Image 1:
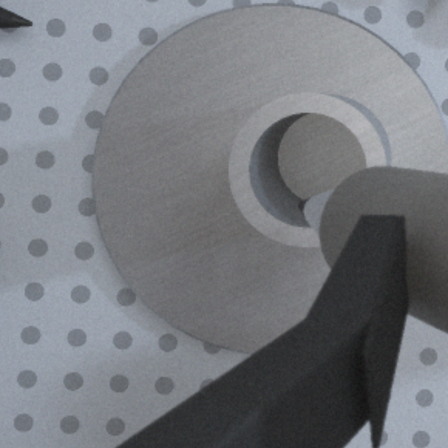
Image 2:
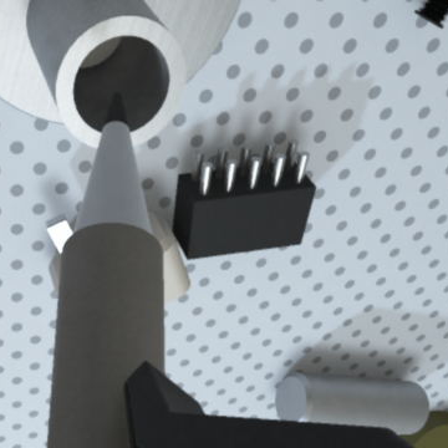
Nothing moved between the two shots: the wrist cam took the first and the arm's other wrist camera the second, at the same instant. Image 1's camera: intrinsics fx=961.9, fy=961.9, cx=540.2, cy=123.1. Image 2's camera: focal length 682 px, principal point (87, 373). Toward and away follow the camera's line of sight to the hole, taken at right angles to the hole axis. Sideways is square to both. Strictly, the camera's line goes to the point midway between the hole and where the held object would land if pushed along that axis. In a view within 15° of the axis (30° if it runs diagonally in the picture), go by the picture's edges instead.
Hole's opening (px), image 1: (308, 170)
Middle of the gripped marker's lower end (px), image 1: (303, 205)
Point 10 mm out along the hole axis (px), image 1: (302, 174)
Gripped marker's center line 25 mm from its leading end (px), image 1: (346, 218)
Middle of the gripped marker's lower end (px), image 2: (117, 96)
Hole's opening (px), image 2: (121, 87)
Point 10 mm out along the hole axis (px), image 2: (133, 107)
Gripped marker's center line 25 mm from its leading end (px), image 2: (114, 188)
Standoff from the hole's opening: 11.9 mm
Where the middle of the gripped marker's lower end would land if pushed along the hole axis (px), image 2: (103, 72)
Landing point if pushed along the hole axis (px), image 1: (310, 199)

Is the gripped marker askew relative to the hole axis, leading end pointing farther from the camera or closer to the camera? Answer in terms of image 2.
Closer

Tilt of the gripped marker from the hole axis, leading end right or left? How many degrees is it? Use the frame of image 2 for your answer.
20.7 deg right

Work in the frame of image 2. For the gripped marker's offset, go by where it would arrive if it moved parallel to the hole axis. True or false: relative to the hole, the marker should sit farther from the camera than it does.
True

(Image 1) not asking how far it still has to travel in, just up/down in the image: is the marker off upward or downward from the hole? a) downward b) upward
a

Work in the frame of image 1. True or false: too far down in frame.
True

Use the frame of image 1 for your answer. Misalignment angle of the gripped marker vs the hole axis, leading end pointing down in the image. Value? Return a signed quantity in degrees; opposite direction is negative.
0.8

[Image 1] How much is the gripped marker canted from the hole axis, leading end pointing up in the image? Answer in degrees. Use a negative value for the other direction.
-0.8
